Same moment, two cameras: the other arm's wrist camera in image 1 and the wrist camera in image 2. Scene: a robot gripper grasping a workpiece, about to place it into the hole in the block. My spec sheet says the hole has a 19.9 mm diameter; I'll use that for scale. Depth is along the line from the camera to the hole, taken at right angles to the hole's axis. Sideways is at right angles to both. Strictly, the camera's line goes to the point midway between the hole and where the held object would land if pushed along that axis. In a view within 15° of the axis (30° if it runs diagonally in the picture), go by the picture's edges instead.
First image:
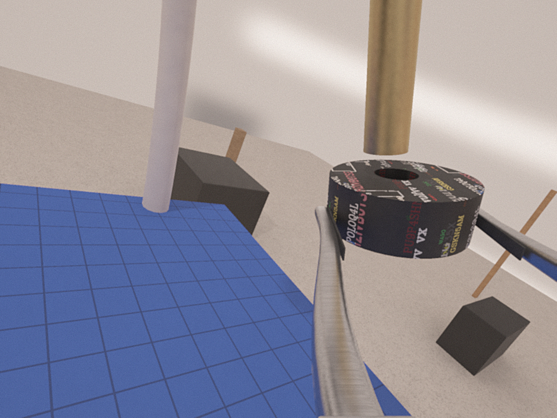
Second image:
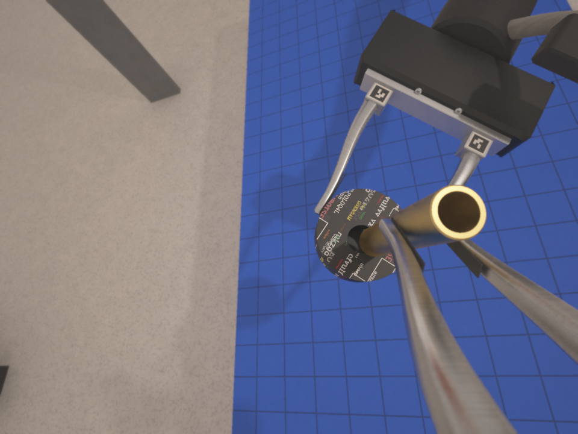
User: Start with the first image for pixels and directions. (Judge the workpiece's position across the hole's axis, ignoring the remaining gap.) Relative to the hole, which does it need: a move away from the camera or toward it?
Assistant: away
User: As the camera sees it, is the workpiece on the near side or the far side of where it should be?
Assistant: the near side
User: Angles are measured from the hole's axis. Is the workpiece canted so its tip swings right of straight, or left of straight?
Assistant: Right
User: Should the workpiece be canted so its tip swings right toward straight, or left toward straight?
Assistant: Left
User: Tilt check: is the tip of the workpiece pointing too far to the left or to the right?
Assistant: right
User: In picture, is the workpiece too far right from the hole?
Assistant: No
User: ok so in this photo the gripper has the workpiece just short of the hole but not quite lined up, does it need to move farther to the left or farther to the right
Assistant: farther to the right
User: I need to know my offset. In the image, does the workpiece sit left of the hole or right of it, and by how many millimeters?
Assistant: Left of it, 6.1 mm
